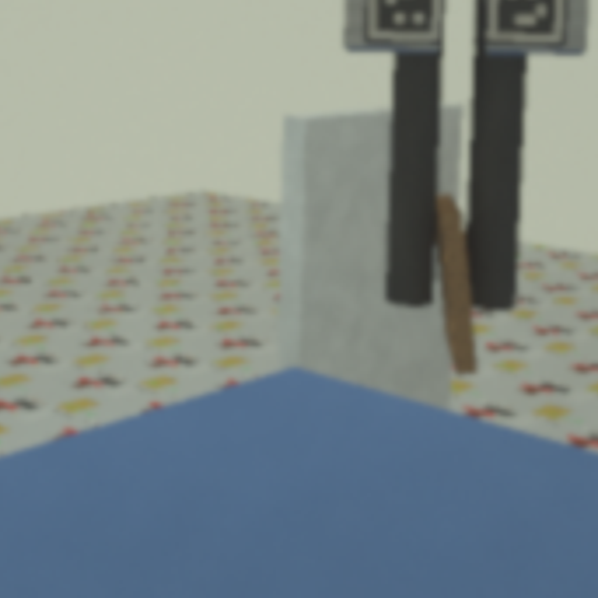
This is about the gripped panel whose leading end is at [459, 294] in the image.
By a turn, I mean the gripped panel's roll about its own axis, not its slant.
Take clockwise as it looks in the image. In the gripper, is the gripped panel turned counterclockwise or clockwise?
Counterclockwise
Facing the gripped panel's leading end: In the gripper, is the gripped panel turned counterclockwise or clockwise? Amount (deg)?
Counterclockwise, 8°
